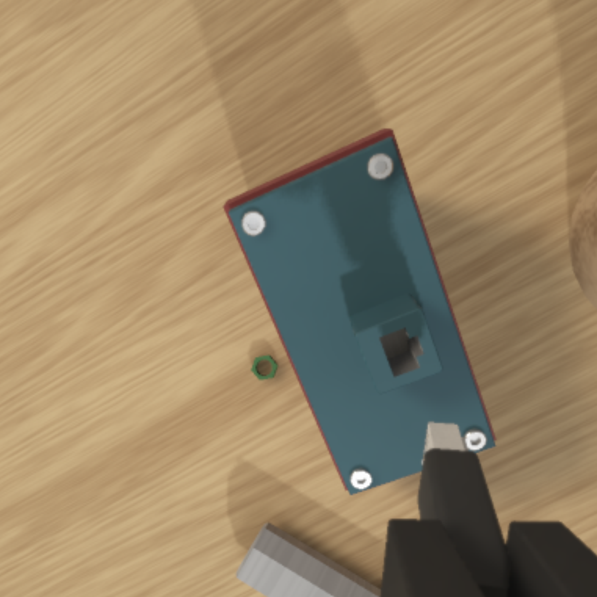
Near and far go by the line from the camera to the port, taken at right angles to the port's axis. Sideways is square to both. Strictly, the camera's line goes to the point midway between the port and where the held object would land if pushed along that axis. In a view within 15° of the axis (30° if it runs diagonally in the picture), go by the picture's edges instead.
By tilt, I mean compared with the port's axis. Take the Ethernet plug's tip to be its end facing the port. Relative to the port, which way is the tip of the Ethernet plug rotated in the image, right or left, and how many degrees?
Right, 7 degrees

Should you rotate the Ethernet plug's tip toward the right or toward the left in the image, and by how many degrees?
Toward the left, 7°

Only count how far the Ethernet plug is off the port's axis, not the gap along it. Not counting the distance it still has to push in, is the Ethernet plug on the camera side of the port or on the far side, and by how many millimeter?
On the far side, 14.9 mm.

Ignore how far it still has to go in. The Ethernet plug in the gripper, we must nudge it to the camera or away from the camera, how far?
To the camera, 14.9 mm.

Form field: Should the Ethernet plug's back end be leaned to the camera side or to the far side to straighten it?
The back end should be leaned 2° to the camera side.

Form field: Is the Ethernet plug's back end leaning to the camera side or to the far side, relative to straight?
The back end leans 2° to the far side.

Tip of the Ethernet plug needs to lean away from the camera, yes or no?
Yes

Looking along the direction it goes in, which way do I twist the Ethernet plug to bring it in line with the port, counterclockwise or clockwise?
Twist it 25° counterclockwise.
